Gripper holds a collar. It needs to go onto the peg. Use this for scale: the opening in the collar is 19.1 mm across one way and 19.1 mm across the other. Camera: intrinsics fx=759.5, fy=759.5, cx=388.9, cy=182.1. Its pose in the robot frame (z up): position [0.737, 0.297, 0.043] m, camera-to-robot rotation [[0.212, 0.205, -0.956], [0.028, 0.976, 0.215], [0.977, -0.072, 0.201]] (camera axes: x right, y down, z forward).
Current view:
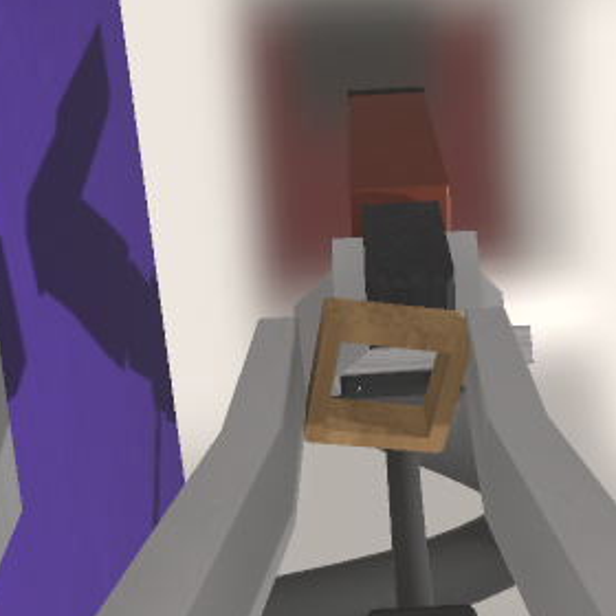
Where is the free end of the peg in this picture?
(411, 316)
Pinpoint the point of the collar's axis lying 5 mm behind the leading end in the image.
(385, 379)
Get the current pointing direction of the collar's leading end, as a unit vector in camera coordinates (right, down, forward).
[-0.08, -0.42, 0.90]
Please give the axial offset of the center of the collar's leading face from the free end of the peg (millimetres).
16.0 mm
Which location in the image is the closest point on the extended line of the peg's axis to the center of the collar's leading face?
(418, 367)
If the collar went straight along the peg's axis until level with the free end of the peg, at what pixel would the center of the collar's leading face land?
(379, 310)
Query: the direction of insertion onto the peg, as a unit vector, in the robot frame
[-0.96, -0.23, 0.16]
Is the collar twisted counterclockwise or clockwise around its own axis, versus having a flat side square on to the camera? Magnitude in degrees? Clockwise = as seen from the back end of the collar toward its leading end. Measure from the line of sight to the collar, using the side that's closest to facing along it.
Clockwise, 16°
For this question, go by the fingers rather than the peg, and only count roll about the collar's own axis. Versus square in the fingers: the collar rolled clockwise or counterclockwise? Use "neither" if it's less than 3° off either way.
Clockwise
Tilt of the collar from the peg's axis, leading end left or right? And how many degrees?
Left, 2°
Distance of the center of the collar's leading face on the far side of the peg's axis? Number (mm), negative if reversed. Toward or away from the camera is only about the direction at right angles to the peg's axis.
-2.3
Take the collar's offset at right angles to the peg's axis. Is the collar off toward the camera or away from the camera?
toward the camera
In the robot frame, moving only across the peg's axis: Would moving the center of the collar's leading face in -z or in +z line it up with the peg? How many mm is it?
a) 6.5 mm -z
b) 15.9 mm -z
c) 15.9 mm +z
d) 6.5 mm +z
d
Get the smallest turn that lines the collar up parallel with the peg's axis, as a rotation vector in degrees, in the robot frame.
[0, 2, 1]
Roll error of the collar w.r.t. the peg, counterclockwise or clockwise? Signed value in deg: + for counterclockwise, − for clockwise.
-13
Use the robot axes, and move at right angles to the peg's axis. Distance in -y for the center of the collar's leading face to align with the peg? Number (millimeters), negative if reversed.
-1.9
